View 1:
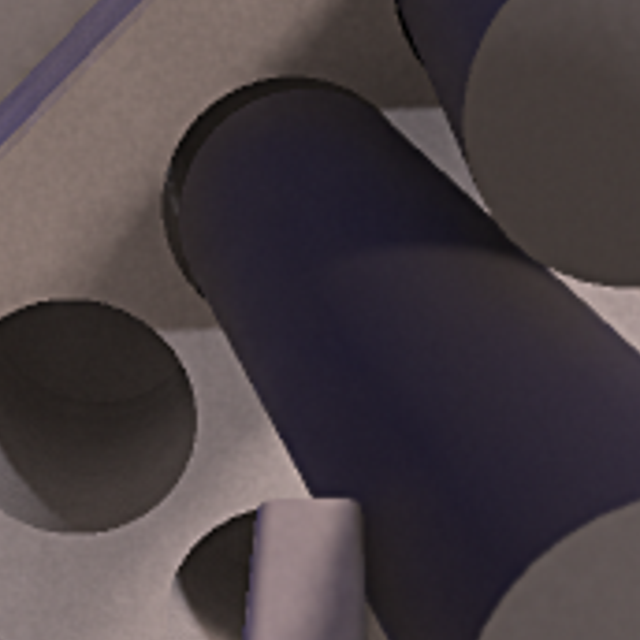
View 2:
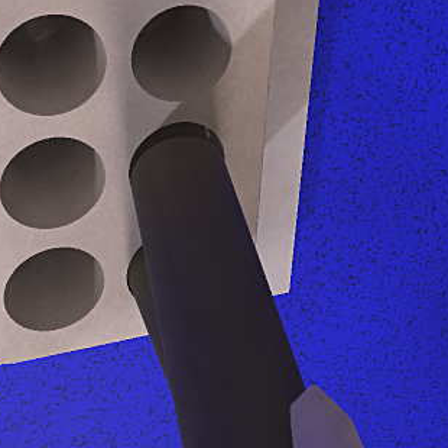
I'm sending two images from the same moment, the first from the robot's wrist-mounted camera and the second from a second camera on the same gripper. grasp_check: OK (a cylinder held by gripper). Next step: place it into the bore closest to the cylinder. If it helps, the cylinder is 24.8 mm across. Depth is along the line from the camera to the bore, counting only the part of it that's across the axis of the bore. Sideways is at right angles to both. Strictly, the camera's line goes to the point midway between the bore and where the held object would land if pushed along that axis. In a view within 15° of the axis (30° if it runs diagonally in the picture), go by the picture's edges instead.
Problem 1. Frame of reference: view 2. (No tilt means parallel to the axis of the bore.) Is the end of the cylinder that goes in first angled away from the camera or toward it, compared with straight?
toward
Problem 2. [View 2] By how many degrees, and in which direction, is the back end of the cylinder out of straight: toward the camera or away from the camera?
3°, away from the camera
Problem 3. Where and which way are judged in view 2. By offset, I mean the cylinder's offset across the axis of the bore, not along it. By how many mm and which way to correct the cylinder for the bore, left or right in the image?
1.0 mm right
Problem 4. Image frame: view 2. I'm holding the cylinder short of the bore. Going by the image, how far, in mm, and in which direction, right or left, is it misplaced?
1.0 mm, left
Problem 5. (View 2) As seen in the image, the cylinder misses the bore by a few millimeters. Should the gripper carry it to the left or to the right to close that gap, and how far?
To the right, 1.0 mm
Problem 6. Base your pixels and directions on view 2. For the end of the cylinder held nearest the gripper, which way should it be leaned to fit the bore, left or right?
right
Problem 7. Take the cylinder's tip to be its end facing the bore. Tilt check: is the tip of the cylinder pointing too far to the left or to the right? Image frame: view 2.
right
